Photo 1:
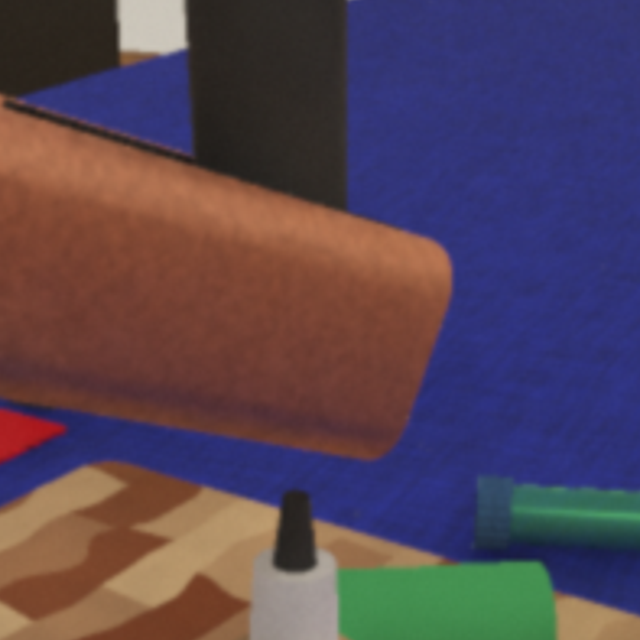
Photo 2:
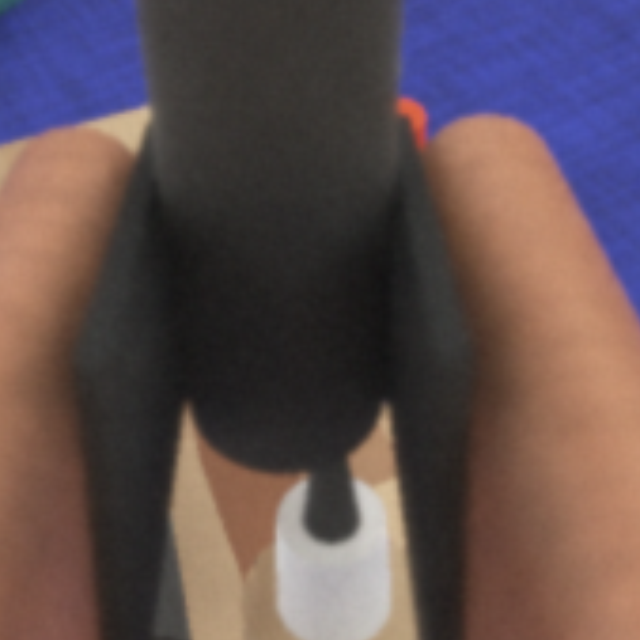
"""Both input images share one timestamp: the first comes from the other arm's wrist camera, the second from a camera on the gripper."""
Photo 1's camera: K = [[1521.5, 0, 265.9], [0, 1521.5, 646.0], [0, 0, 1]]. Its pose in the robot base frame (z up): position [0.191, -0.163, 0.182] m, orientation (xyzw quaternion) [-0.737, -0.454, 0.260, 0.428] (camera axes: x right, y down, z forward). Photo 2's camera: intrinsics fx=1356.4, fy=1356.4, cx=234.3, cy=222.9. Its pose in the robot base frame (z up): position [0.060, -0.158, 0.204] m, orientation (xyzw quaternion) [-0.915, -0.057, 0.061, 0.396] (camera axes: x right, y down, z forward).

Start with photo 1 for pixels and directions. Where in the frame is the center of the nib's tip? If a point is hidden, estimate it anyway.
[296, 495]

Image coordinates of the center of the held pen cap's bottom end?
[278, 410]

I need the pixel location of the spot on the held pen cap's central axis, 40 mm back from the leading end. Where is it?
[266, 33]

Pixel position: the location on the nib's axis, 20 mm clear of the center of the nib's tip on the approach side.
[299, 324]

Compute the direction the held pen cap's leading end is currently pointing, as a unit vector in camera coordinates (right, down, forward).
[0.03, 0.84, 0.54]

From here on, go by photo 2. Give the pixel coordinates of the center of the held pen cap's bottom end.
[286, 392]

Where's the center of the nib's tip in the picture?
[329, 459]

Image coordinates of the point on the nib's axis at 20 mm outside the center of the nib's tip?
[324, 295]

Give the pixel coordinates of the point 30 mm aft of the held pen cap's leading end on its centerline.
[273, 112]

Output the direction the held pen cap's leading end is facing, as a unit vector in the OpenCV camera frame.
[0.05, 0.69, 0.72]

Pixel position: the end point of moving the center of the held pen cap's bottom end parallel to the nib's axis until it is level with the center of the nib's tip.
[290, 462]

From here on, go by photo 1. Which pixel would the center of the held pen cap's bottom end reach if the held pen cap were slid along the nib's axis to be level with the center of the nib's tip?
[277, 485]

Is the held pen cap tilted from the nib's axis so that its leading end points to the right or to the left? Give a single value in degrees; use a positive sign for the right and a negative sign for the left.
2

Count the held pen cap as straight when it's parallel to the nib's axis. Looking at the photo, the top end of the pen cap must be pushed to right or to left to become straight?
right

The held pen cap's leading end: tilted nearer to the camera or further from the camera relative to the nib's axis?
further

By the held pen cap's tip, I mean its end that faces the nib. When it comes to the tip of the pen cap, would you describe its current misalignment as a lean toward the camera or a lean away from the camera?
Away

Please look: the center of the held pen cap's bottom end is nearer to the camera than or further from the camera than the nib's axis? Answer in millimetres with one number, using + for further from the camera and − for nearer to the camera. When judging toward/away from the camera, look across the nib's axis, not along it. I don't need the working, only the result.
2.6
